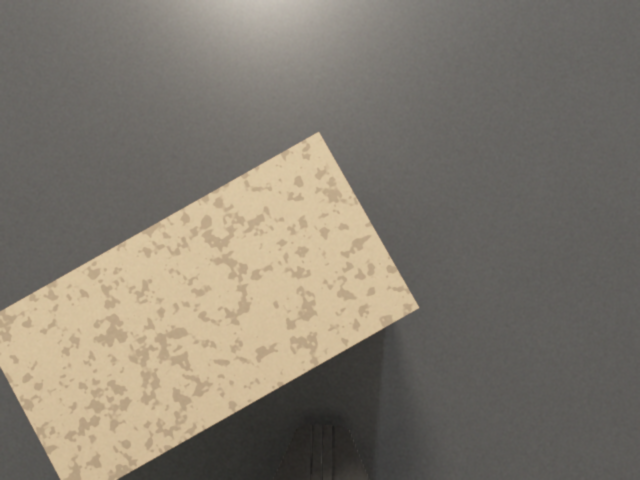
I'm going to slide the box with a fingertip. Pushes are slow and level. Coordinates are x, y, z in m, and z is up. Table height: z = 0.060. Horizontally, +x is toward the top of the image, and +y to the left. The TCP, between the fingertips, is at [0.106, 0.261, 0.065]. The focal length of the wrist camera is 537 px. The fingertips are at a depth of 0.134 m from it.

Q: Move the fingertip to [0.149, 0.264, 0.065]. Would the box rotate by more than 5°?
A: Yes.
